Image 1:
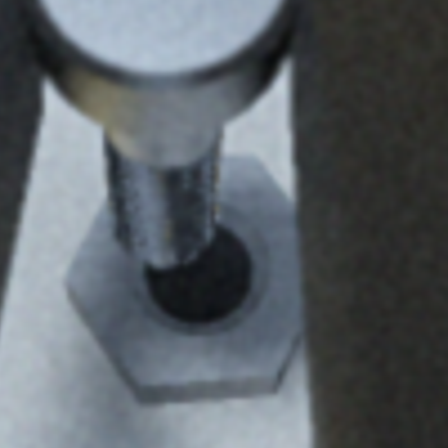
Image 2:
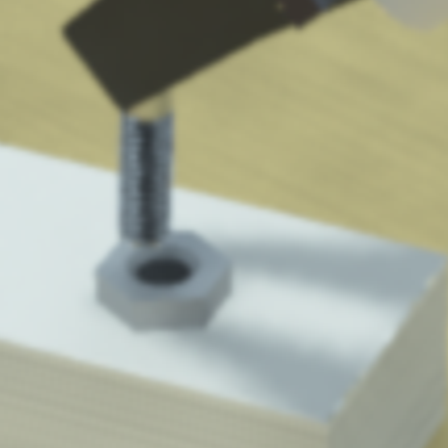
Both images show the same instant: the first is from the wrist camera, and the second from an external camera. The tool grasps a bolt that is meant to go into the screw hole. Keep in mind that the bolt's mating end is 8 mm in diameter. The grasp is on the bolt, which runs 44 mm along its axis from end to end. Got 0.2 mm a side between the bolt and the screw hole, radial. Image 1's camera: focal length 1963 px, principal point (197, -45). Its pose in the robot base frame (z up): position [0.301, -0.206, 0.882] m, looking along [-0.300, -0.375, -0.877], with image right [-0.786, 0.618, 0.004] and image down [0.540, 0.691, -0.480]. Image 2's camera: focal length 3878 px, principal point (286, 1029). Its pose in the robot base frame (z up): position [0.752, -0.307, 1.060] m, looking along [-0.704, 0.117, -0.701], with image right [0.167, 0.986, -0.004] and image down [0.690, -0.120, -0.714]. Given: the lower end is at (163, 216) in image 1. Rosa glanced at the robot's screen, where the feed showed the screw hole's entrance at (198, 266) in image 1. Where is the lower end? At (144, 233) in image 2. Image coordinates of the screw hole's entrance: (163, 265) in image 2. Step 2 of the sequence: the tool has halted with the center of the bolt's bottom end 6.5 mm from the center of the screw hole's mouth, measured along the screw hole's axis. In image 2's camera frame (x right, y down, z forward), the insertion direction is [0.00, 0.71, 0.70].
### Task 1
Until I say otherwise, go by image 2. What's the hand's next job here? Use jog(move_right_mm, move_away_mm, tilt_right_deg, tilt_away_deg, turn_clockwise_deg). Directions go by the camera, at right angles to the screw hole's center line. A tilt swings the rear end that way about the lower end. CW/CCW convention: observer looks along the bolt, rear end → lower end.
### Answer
jog(2.6, 1.5, -3, 1, 0)
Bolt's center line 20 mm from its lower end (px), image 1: (162, 118)
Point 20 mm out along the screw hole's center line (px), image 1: (200, 164)
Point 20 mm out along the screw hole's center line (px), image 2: (159, 146)
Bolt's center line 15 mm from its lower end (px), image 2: (146, 144)
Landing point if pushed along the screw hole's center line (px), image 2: (145, 271)
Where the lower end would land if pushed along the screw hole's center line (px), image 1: (164, 247)
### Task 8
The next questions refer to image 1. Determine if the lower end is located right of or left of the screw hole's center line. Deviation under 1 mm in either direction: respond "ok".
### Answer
Left
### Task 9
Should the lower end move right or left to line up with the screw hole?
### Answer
Right
